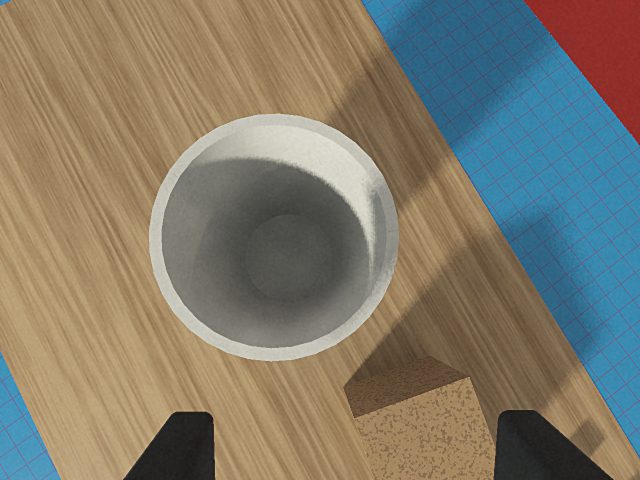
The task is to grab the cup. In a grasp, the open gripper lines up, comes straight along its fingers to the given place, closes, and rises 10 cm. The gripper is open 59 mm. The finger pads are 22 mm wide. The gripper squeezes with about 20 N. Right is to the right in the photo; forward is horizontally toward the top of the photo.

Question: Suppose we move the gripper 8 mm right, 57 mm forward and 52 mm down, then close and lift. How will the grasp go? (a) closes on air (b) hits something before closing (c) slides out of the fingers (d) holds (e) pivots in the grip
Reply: d

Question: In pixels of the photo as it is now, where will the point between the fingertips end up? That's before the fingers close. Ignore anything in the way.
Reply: (360, 228)

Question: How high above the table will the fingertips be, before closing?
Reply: 68 mm

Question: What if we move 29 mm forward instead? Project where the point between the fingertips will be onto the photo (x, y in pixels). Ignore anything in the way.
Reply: (354, 319)

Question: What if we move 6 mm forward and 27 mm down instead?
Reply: (345, 398)
